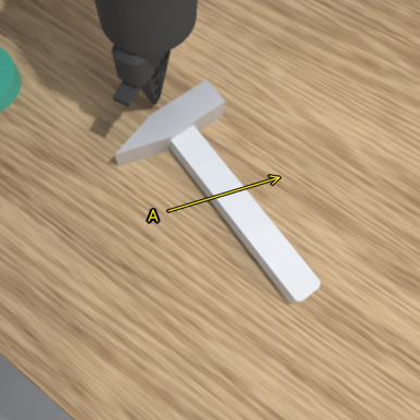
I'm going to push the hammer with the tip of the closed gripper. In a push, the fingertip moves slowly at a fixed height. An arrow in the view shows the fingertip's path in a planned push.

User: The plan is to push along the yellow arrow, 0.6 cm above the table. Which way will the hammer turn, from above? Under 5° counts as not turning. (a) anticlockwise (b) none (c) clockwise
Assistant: a
